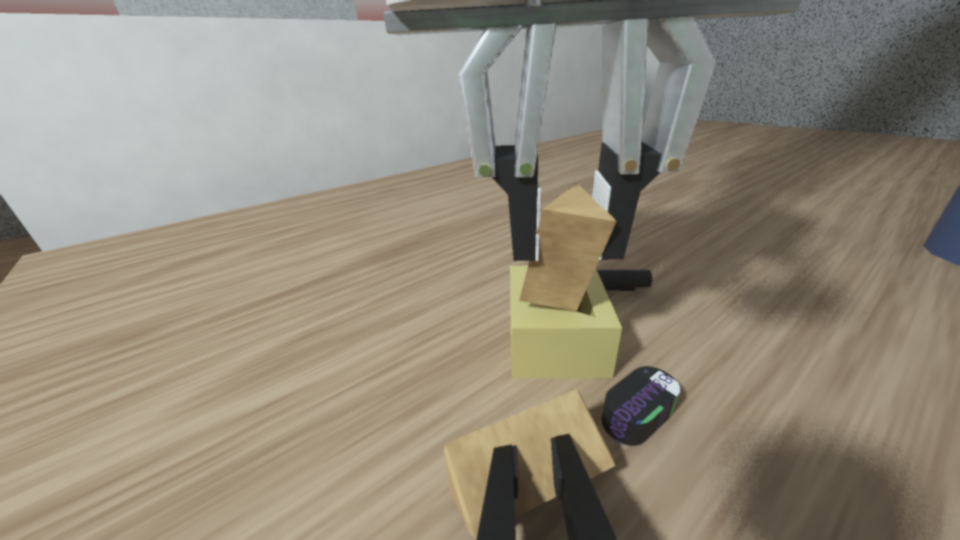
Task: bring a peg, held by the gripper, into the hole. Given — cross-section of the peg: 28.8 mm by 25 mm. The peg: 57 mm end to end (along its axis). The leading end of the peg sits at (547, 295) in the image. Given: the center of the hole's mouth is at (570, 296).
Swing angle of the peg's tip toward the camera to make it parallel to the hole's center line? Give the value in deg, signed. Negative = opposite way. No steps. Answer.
+12
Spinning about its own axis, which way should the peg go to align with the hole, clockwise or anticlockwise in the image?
It should go clockwise.
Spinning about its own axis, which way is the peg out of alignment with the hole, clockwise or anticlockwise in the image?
It's out anticlockwise.
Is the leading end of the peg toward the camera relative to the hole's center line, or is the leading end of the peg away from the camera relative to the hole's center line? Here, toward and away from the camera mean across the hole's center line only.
toward
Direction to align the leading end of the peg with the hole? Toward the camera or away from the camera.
away
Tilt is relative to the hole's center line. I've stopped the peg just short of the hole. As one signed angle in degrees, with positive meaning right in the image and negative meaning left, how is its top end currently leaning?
11°
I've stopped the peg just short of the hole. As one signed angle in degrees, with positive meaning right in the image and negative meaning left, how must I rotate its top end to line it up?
-11°
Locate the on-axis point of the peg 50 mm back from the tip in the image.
(574, 215)
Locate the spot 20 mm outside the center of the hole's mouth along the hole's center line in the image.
(573, 263)
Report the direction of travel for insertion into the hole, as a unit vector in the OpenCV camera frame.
[0.04, 0.86, 0.50]
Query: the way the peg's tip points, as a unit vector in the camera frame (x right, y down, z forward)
[-0.11, 0.71, 0.69]
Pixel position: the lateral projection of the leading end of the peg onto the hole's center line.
(570, 288)
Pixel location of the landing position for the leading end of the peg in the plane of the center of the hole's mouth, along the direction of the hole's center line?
(546, 303)
